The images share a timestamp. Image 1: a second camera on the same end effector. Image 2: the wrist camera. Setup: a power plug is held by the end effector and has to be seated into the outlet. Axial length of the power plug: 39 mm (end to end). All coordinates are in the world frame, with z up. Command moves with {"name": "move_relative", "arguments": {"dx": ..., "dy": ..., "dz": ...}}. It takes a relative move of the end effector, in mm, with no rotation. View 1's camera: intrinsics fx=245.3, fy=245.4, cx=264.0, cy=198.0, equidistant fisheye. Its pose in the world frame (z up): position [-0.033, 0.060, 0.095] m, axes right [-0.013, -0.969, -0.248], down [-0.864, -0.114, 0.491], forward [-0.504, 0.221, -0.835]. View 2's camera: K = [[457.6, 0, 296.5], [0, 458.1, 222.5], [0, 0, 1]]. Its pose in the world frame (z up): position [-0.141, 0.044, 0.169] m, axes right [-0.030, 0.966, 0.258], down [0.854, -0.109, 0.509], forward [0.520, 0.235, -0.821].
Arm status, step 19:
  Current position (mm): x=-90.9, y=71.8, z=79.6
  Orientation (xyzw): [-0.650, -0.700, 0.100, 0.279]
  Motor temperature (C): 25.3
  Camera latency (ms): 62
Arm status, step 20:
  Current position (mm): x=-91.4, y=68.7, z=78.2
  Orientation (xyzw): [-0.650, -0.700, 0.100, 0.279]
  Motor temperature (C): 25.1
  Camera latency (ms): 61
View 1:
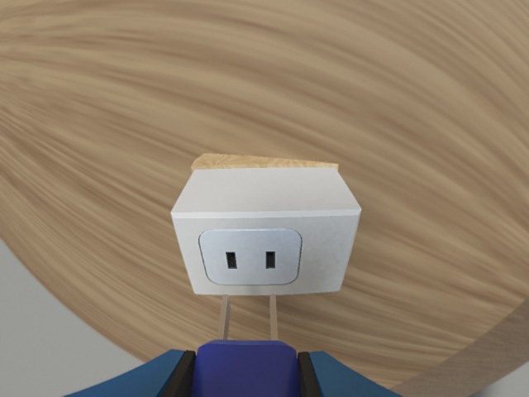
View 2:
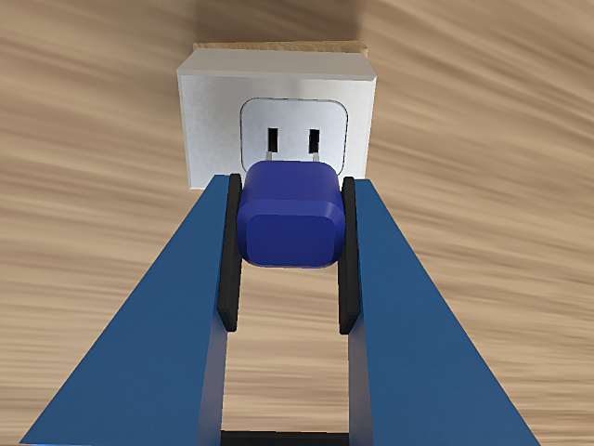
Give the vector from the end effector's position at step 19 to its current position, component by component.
x=-0.5, y=-3.1, z=-1.4

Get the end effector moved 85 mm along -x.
{"name": "move_relative", "arguments": {"dx": -85.0, "dy": 0.0, "dz": 0.0}}
